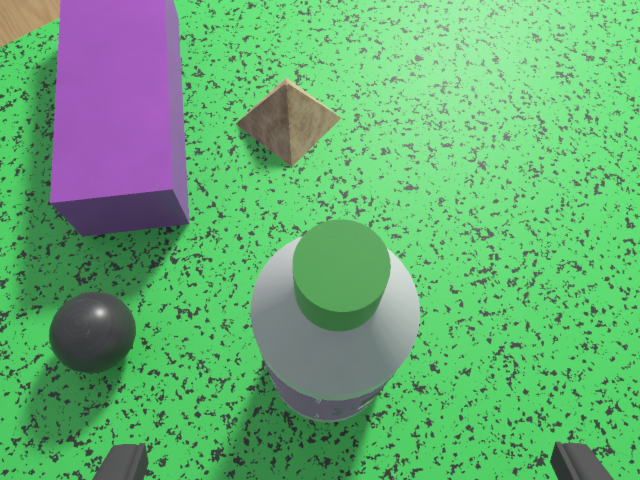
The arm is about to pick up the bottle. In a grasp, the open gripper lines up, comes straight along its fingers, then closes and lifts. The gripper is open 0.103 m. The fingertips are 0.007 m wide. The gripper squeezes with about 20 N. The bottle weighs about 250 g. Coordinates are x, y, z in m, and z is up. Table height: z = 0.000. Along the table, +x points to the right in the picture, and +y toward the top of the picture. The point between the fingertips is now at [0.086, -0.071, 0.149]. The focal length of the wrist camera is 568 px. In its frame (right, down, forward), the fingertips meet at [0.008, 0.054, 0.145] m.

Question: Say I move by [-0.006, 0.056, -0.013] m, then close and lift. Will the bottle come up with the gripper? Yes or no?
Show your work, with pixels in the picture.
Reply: Open fingertips: [160, 262] and [487, 262]
Their height above the table: 0.136 m
Way in: clear.
The fingers overlap it by 0.026 m from their tips.
Width at the pads: 0.027 m
Once gripped, the pads press on it head-on.
Weight: about 250 g
Center of mass: [331, 335]
The pads can hold that.
Answer: Yes

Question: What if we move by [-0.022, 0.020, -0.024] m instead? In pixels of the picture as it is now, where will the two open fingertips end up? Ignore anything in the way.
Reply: [102, 385] and [439, 385]

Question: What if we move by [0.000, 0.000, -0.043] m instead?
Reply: [182, 457] and [500, 456]

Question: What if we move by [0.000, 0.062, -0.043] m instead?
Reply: [198, 275] and [479, 275]

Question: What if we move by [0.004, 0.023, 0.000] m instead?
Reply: [170, 359] and [551, 359]

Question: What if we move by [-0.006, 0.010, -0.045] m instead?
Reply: [169, 426] and [477, 425]

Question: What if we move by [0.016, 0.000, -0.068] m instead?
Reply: [240, 459] and [522, 458]

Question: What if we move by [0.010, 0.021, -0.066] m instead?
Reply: [226, 398] and [500, 398]

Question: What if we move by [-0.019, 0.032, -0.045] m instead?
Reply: [136, 358] and [432, 357]
